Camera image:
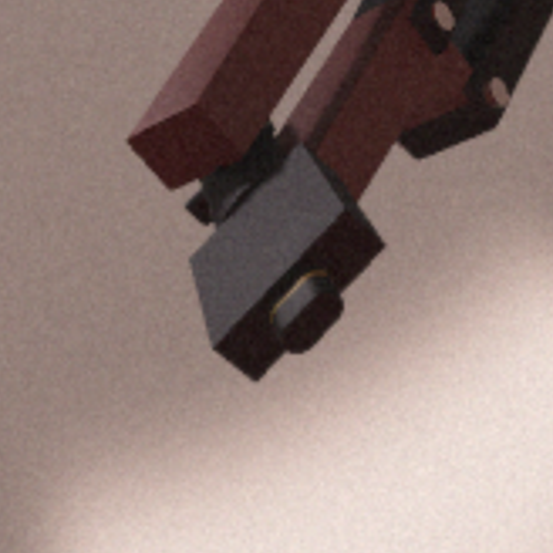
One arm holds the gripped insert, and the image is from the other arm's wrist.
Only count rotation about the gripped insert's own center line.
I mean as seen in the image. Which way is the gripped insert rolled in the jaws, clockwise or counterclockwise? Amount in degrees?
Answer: counterclockwise, 8°
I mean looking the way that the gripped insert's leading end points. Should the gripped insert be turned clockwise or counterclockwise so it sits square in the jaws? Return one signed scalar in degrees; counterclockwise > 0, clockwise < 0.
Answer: 8
